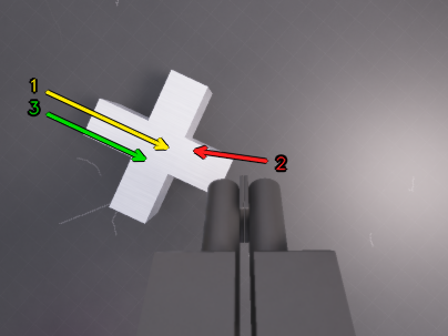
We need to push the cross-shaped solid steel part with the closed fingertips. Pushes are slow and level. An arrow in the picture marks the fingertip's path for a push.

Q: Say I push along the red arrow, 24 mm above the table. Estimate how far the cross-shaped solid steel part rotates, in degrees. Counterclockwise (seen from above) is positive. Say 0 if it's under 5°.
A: 0
